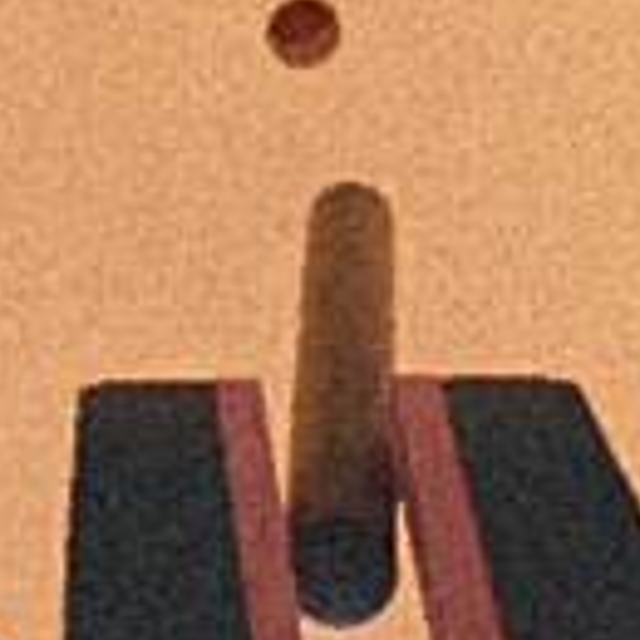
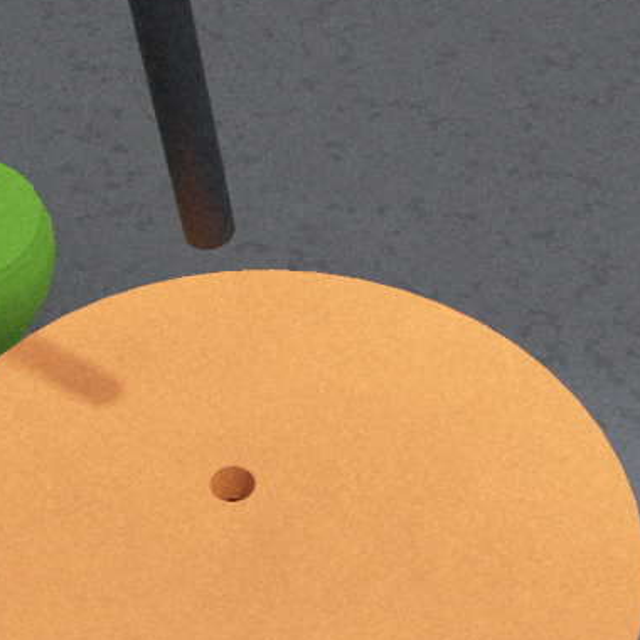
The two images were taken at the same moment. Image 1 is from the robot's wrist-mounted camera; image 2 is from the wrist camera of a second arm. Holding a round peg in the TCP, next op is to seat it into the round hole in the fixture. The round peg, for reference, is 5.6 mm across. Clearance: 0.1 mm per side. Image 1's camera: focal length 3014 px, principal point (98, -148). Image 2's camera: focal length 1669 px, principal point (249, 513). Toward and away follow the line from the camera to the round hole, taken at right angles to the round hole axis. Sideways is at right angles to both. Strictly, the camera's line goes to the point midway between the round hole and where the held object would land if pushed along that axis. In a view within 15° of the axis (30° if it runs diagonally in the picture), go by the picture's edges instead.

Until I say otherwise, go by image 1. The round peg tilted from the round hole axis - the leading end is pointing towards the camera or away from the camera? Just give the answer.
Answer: away
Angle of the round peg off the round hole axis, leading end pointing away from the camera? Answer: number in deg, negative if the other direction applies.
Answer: 3.6
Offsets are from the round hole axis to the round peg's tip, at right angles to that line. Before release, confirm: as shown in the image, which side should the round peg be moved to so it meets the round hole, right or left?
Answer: Right
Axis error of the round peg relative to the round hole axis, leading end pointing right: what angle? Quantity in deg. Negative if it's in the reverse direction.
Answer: 7.1
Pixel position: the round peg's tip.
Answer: (350, 223)
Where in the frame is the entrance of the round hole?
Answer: (304, 31)
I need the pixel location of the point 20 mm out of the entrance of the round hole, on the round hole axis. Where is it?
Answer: (336, 105)
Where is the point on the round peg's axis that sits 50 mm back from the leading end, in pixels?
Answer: (339, 562)
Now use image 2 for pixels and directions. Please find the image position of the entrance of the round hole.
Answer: (232, 483)
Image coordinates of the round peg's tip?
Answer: (209, 230)
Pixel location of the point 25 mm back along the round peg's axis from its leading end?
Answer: (168, 43)
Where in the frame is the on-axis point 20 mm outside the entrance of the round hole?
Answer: (228, 375)
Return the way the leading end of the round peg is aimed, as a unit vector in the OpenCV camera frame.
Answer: [0.13, 0.56, 0.82]
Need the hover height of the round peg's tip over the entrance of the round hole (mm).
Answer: 44.2 mm
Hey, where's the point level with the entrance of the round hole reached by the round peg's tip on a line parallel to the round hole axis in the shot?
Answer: (219, 492)
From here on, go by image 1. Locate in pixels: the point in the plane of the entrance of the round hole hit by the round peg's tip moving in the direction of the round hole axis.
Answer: (276, 38)
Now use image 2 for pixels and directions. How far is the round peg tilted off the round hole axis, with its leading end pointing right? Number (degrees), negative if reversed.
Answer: 7.1
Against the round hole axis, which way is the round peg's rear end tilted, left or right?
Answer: left
